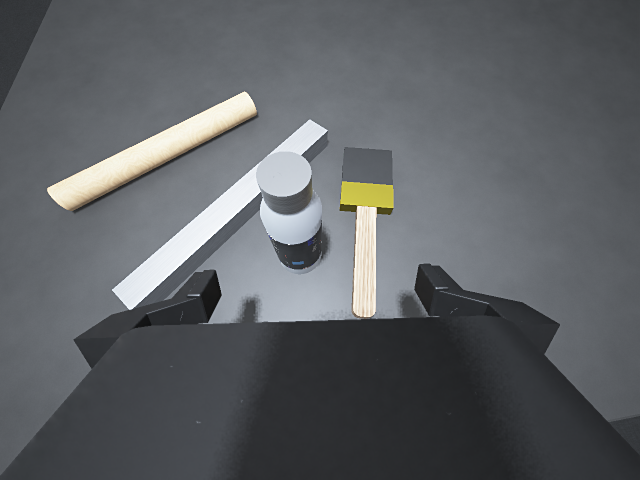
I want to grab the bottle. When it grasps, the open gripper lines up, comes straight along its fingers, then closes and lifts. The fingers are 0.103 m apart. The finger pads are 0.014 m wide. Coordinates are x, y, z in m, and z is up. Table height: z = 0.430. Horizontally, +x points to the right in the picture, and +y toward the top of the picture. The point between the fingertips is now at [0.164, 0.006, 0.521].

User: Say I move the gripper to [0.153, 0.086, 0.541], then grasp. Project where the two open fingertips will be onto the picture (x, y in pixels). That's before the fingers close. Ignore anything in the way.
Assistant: [209, 136] and [388, 132]

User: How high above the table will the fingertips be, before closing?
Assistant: 0.111 m

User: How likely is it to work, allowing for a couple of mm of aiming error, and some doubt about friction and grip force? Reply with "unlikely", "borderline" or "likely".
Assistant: unlikely
